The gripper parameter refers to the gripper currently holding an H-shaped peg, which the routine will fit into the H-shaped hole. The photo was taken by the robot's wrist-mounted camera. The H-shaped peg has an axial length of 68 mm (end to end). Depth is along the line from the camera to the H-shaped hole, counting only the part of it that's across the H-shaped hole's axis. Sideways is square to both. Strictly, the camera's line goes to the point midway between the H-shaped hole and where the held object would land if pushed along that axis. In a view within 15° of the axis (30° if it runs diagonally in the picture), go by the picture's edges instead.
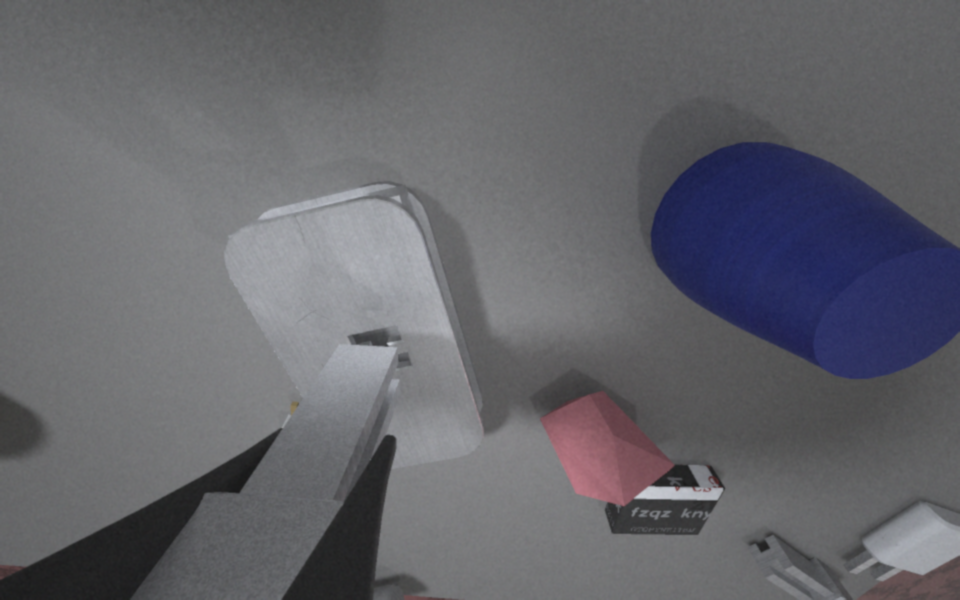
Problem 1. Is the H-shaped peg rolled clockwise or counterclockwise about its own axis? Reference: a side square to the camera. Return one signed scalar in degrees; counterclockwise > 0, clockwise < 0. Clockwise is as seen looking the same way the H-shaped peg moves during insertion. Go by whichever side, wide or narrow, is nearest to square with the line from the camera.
25.3
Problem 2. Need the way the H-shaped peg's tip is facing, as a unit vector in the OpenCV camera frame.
[0.05, -0.45, 0.89]
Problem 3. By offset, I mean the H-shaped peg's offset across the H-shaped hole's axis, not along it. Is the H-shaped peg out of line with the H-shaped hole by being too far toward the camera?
Yes
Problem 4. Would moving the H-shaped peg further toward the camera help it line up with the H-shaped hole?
No
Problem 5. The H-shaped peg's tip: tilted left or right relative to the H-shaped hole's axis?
Right
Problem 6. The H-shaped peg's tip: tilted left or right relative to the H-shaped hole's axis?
Right
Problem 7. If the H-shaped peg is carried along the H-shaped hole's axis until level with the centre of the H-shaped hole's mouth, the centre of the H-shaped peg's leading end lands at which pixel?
[382, 333]
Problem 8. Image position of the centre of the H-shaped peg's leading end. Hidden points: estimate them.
[370, 369]
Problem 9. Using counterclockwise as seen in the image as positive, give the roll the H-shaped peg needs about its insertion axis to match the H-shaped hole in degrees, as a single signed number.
14.8
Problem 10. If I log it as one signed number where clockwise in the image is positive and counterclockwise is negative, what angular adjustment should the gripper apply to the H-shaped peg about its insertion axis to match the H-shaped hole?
-14.8°
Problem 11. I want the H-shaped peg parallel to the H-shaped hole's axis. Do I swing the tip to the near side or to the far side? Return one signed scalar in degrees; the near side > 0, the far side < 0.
1.4
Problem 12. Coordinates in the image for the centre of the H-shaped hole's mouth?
[380, 352]
